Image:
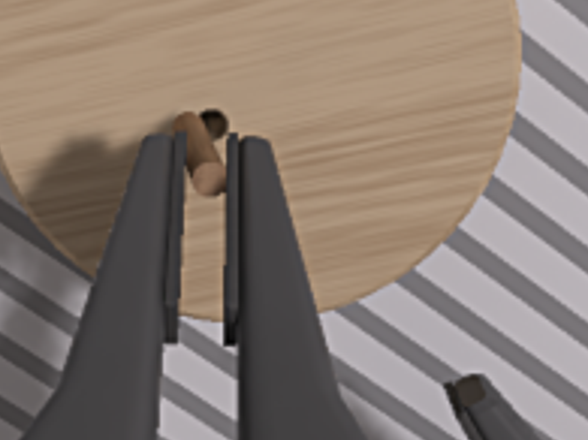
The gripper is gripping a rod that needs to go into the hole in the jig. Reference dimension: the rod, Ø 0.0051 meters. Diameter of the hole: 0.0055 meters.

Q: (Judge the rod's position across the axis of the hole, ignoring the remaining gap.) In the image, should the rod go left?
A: No
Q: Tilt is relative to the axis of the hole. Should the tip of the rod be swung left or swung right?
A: It should be swung right.
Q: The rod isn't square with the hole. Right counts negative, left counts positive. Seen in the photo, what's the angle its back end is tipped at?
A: -7°
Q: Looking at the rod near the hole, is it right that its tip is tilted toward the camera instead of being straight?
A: No
